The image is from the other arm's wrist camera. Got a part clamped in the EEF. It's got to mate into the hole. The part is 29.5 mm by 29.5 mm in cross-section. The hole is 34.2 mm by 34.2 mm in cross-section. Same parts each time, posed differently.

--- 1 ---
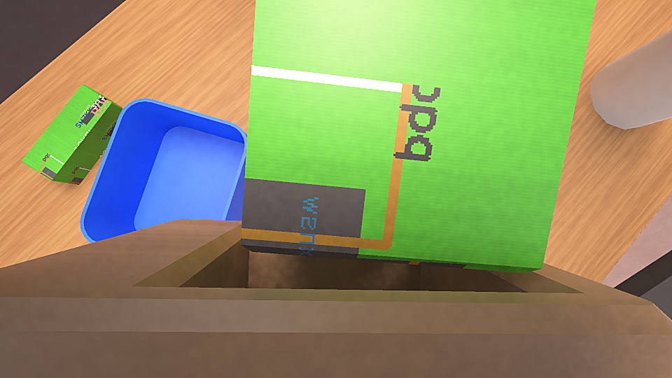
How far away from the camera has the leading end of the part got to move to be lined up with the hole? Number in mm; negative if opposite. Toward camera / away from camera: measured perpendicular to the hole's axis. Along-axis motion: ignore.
-0.6

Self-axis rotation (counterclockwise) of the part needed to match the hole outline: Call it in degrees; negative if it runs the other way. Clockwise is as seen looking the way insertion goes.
0

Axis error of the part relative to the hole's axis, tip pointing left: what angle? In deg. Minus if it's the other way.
4

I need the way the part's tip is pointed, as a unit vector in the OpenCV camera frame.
[-0.10, 0.99, 0.14]

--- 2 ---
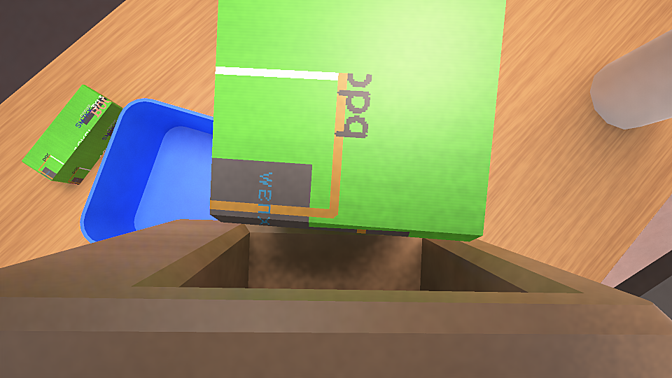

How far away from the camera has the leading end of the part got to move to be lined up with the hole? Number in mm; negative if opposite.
-4.1

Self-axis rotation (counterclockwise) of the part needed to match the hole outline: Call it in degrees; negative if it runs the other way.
7

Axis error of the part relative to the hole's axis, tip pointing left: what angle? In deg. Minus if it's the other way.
2

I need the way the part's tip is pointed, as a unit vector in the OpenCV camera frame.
[-0.07, 1.00, 0.06]

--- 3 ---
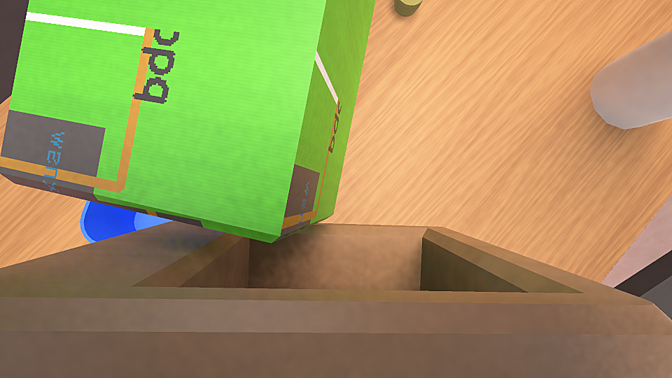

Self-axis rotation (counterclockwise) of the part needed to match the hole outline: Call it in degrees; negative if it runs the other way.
12

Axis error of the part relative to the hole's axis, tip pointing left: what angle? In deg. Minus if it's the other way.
9

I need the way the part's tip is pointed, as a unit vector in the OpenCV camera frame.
[-0.19, 0.98, 0.01]

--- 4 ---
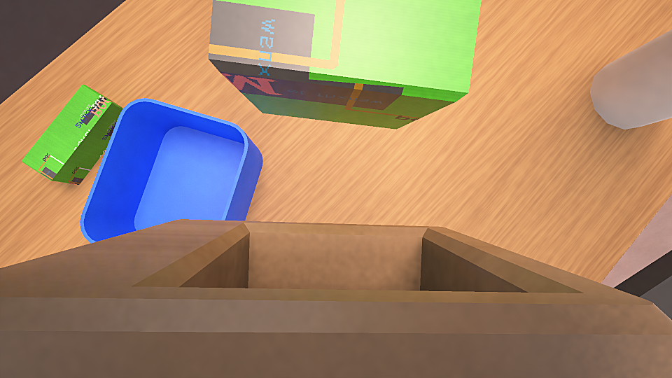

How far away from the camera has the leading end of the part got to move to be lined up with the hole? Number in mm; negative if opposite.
-5.8

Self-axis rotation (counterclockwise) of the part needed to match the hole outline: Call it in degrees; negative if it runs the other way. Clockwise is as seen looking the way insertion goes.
0

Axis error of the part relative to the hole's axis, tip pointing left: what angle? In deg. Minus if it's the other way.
4

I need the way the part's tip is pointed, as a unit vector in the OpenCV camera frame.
[-0.11, 0.99, 0.07]

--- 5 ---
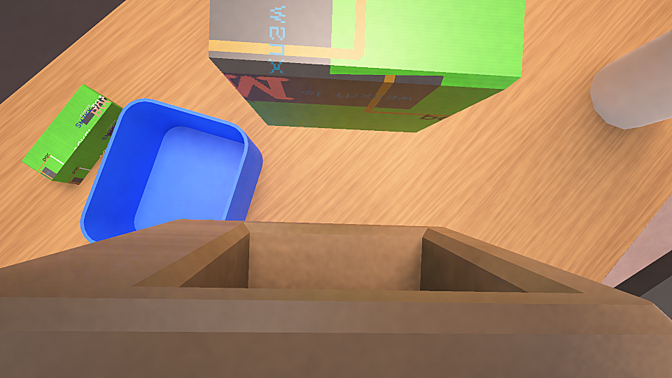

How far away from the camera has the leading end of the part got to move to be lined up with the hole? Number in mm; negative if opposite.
0.0

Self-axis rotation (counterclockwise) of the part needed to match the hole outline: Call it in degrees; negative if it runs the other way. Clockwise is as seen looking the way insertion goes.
0

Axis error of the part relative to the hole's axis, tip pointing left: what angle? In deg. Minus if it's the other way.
0

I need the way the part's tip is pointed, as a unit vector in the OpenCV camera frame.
[-0.04, 1.00, 0.02]

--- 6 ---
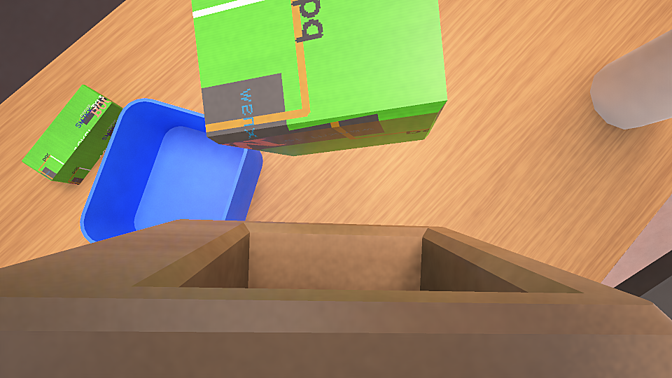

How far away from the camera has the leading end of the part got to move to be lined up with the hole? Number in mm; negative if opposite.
-7.1

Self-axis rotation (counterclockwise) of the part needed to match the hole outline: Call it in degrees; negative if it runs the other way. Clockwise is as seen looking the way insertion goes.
17

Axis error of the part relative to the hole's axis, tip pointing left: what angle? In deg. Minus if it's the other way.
-8

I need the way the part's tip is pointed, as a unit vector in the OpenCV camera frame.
[0.10, 0.99, 0.02]

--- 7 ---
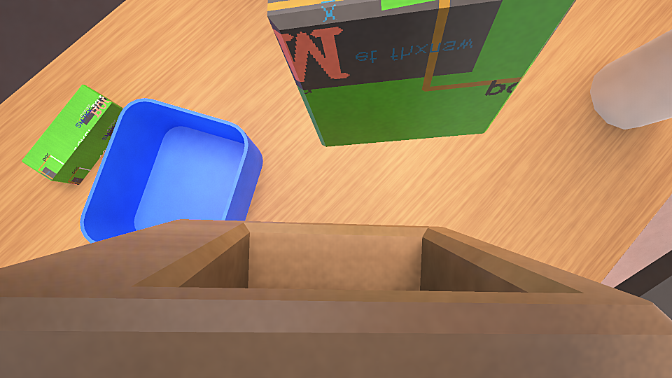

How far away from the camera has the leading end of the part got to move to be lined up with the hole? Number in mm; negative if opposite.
0.5

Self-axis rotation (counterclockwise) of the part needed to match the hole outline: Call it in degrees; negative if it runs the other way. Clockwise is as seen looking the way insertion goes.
12

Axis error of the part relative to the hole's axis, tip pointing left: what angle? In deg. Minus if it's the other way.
-6

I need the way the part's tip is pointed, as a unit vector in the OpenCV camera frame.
[0.03, 0.95, -0.30]

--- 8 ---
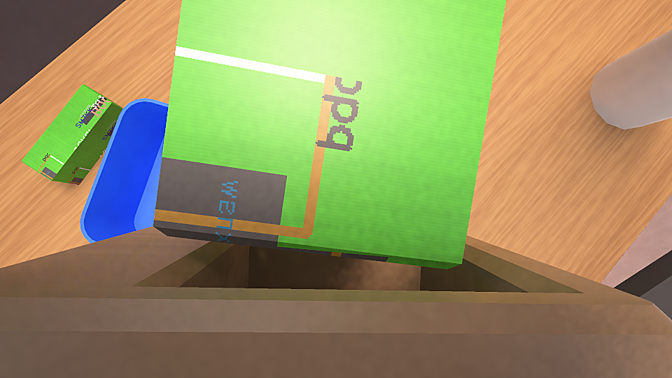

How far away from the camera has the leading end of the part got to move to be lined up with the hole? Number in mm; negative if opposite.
-0.1

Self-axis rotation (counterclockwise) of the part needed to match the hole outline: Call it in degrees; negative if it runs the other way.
-3

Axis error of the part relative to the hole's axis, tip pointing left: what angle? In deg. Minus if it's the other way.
6

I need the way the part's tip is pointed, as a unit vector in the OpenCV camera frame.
[-0.15, 0.99, 0.04]
